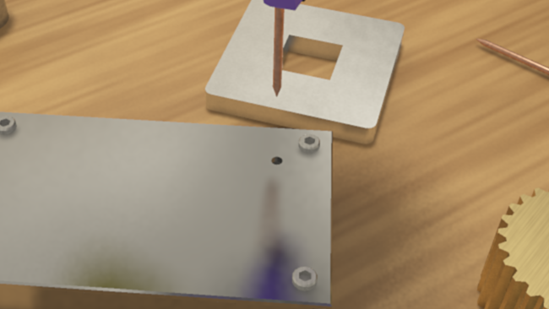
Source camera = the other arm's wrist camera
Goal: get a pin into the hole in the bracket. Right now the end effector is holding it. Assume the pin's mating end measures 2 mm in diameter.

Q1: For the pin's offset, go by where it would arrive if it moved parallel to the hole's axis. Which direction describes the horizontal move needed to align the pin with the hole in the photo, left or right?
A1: Right
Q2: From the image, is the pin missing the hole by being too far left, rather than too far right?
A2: Yes
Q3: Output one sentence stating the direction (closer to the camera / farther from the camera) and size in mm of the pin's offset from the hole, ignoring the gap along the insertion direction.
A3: The pin is 6.8 mm farther from the camera.
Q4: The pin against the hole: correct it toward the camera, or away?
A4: toward the camera
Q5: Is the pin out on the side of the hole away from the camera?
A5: Yes
